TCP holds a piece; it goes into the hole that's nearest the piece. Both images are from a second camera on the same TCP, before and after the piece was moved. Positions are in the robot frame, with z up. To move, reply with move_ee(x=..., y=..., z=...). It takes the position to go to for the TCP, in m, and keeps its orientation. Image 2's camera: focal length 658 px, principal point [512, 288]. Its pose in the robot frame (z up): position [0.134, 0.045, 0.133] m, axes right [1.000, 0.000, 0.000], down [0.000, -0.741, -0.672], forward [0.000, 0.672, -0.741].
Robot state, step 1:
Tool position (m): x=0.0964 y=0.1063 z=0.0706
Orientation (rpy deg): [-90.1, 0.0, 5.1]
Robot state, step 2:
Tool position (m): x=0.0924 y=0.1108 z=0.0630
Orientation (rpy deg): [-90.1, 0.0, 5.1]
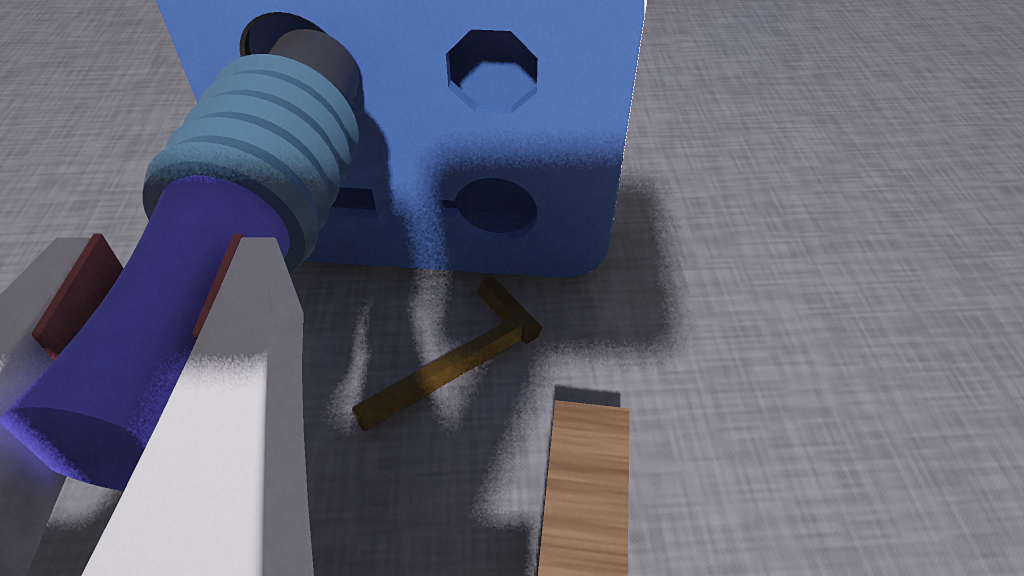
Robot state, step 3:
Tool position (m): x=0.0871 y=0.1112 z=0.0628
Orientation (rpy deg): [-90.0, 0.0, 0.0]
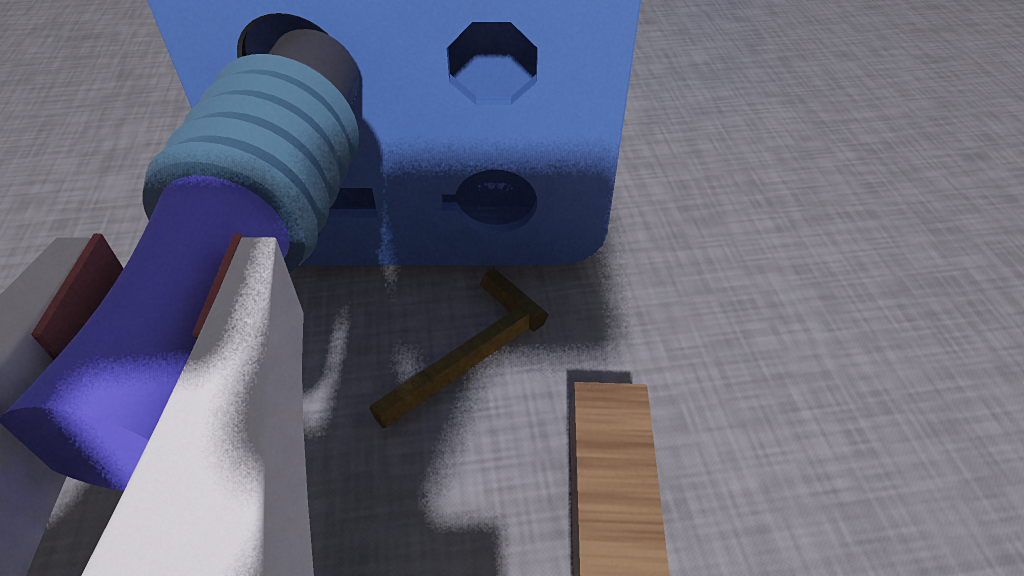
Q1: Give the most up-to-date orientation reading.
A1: [-90.0, 0.0, 0.0]

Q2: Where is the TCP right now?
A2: x=0.0871 y=0.1112 z=0.0628

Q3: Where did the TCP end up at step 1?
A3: x=0.0964 y=0.1063 z=0.0706
